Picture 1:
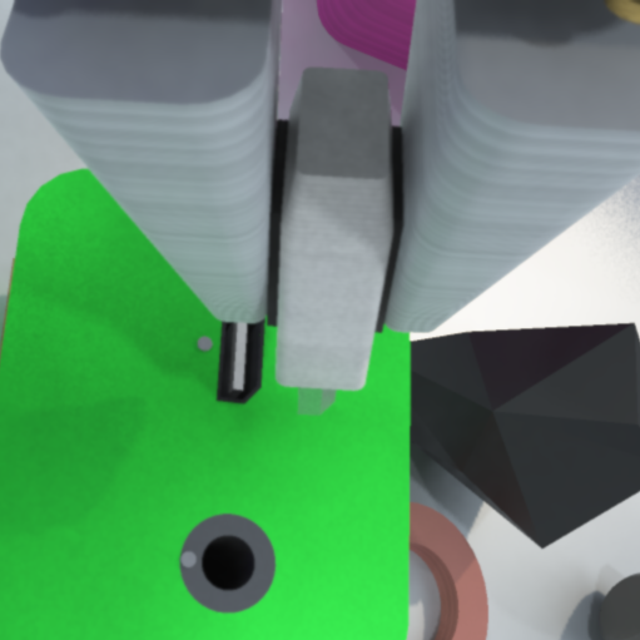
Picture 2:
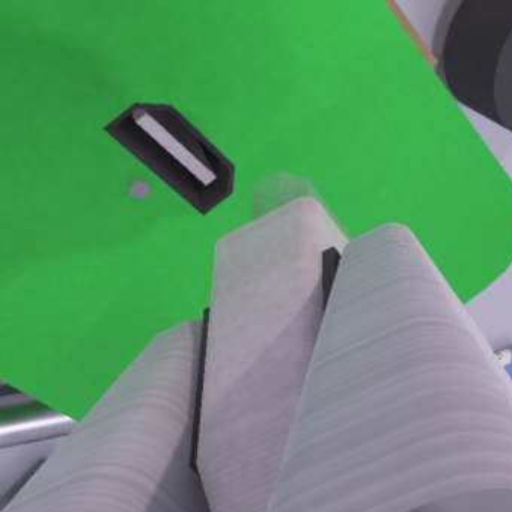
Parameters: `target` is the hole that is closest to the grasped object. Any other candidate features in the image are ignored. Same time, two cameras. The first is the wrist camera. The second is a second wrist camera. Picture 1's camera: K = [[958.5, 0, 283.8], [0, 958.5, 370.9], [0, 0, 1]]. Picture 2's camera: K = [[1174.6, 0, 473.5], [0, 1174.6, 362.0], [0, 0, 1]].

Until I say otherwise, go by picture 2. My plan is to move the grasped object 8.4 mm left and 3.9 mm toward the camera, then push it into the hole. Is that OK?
No. Tilt the grasped object's tail end 17.4° right and 11.6° away from the camera, pivoting on its tip. Turn it 2.6° counterclockwise, as seen from its tail end. Then make that move, and push it straight in.
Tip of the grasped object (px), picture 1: (317, 368)
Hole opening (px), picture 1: (241, 349)
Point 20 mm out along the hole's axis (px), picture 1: (279, 298)
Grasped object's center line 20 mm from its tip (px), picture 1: (328, 268)
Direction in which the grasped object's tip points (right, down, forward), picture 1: [-0.03, 0.54, 0.84]
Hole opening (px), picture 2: (179, 155)
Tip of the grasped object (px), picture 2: (315, 224)
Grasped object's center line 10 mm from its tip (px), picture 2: (316, 290)
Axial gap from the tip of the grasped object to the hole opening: 13.2 mm
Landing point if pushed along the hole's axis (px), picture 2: (269, 144)
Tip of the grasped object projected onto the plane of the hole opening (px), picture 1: (289, 395)

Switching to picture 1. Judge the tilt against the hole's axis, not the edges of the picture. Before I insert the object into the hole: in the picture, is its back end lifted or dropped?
Lifted

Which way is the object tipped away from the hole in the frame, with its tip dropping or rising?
dropping
